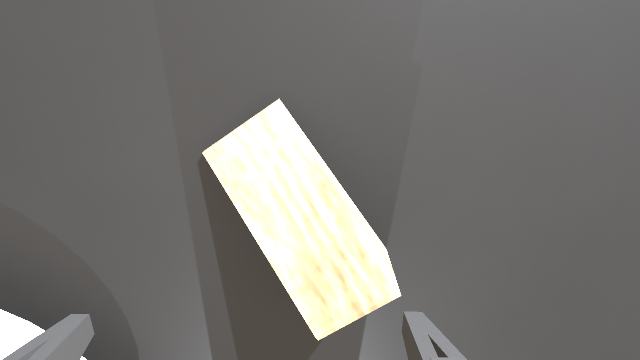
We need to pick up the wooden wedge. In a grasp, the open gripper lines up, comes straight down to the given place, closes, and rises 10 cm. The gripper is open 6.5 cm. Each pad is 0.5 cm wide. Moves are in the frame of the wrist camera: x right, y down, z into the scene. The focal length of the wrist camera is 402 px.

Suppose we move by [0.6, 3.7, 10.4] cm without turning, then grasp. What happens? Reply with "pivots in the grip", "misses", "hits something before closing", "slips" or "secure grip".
misses

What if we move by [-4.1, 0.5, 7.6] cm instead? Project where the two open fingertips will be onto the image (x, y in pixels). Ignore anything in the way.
[96, 267] and [260, 266]

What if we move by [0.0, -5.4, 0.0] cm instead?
[91, 66] and [402, 67]

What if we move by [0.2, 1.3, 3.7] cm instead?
[170, 323] and [385, 322]

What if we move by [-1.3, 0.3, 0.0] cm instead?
[27, 338] and [338, 336]
